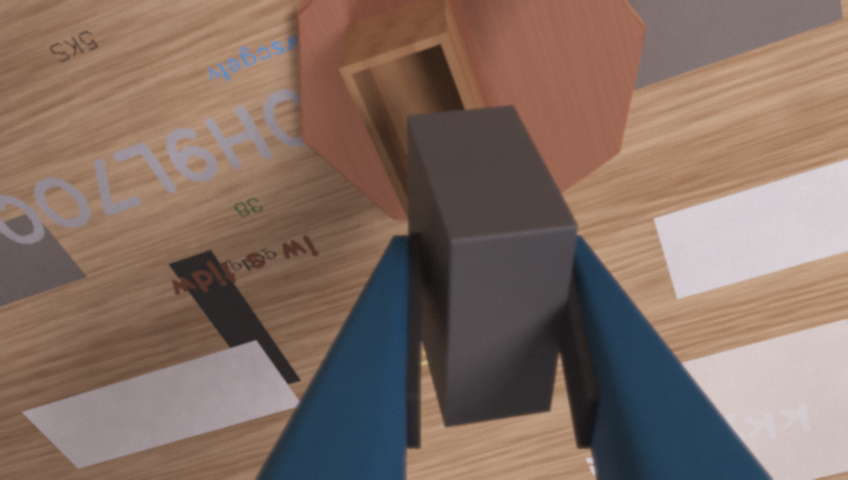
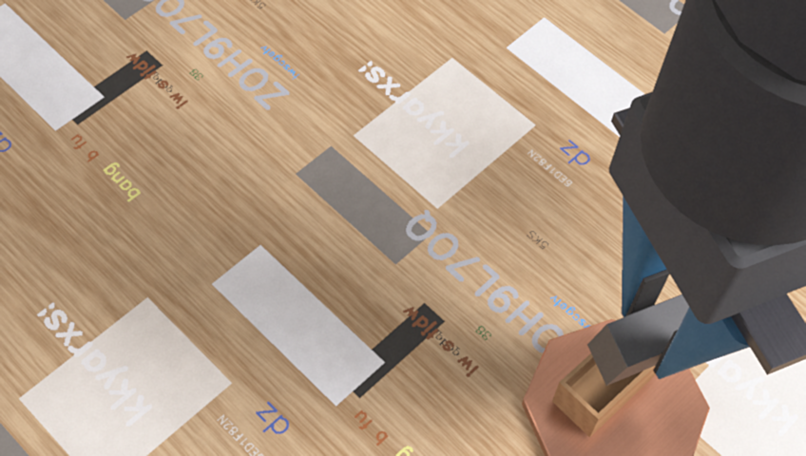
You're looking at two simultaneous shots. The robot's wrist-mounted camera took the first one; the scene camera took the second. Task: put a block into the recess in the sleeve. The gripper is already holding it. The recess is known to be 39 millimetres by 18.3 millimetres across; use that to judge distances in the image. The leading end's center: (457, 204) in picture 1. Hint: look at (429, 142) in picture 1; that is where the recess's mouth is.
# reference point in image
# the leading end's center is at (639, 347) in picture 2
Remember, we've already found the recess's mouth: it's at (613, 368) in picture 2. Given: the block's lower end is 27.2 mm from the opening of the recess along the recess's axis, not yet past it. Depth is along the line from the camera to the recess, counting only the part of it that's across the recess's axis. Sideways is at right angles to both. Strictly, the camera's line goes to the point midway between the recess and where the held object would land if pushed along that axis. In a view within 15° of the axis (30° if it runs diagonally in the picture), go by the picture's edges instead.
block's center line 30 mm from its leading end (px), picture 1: (501, 322)
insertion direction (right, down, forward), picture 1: [0.00, -0.60, 0.80]
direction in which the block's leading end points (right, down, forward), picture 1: [-0.19, -0.62, 0.76]
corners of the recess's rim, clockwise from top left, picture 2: (565, 382), (628, 324), (661, 354), (598, 413)
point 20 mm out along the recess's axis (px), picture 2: (623, 348)
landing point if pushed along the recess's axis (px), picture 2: (626, 374)
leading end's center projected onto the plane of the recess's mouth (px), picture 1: (452, 127)
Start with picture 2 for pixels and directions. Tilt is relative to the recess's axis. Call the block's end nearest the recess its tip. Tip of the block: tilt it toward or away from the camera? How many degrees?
Toward, 9°
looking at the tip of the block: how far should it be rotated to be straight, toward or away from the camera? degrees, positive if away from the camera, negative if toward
-9°
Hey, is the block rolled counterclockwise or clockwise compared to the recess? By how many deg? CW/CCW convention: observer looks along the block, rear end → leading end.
clockwise, 20°
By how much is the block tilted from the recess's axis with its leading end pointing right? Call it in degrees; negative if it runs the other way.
-7
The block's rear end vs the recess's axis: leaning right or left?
right
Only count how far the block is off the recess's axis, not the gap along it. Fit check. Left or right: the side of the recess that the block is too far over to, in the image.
Right
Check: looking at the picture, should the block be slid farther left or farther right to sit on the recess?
Farther left
